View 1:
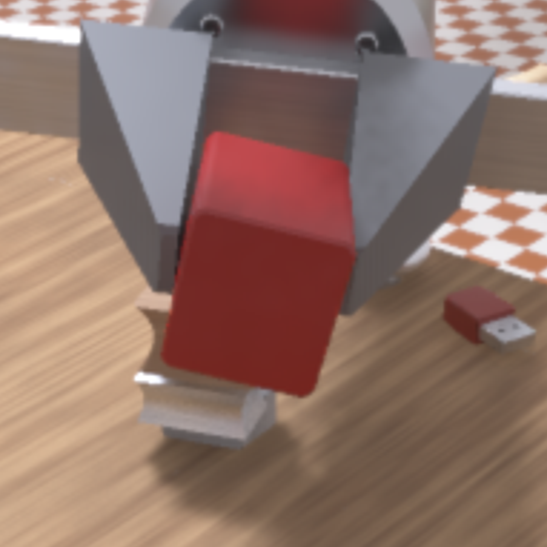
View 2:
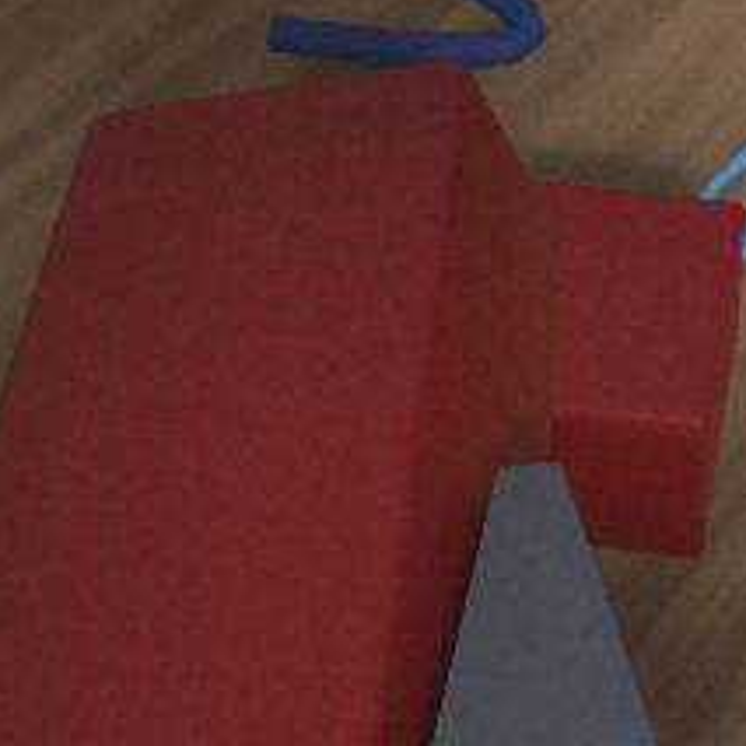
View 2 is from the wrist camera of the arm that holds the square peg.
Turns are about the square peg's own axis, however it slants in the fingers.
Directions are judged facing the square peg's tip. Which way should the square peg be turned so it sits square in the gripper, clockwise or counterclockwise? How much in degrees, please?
Counterclockwise, 7°

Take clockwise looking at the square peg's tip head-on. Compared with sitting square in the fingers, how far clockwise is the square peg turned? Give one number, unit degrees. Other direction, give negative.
7

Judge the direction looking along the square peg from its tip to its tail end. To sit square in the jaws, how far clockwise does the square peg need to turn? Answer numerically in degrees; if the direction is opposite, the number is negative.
-7

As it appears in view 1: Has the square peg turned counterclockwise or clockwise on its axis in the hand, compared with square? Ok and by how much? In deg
Clockwise, 7°
